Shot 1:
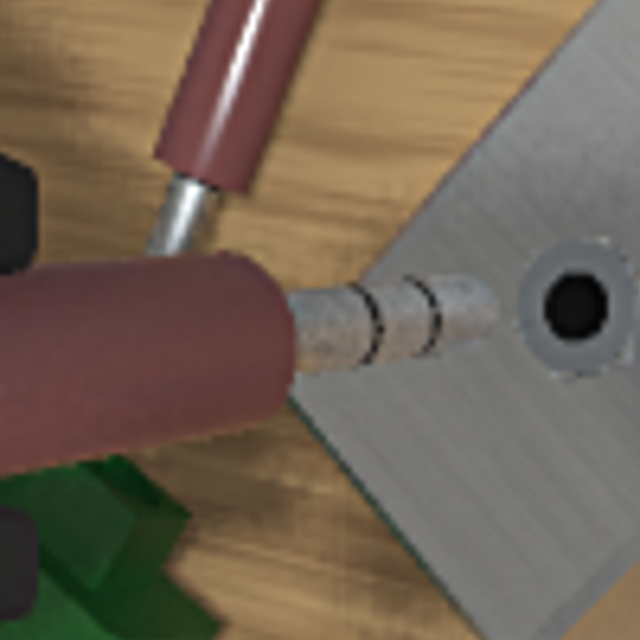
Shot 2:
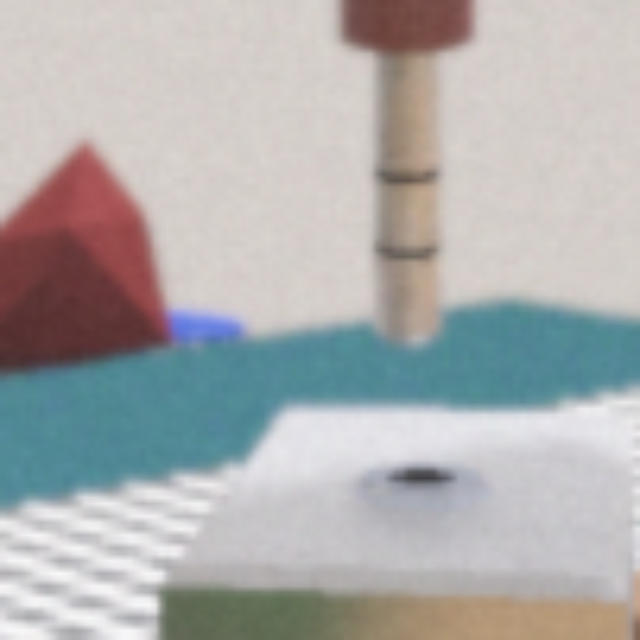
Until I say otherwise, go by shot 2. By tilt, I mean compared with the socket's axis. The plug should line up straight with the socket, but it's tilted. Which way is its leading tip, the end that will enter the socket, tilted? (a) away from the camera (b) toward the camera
a

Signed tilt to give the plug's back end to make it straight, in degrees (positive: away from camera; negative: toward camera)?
+12°

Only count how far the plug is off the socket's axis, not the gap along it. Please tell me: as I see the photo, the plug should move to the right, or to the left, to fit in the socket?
To the right

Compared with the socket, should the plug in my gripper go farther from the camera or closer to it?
It should go farther from the camera.
